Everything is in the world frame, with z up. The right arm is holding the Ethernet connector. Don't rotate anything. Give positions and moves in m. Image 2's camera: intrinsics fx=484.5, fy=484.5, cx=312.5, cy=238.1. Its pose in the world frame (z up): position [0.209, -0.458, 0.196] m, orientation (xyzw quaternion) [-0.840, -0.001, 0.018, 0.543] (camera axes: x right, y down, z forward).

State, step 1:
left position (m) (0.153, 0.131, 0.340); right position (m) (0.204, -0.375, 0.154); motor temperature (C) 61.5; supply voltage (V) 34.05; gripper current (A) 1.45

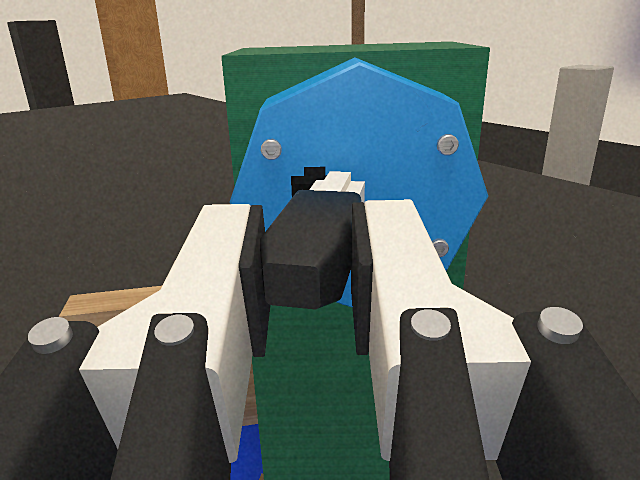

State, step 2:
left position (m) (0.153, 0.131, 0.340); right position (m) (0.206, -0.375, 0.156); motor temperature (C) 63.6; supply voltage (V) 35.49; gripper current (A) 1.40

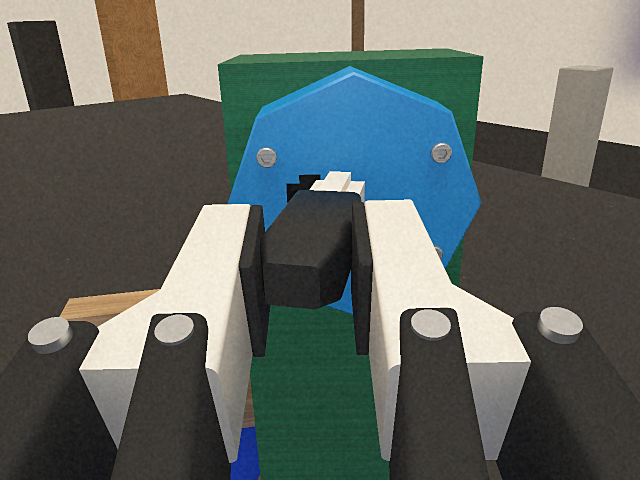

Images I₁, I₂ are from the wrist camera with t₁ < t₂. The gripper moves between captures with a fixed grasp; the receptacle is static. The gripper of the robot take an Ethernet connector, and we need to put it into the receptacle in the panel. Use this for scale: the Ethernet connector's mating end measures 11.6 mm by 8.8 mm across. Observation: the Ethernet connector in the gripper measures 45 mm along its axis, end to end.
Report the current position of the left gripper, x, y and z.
(0.153, 0.131, 0.340)
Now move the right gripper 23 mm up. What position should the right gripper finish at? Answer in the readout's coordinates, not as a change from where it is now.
(0.206, -0.375, 0.179)
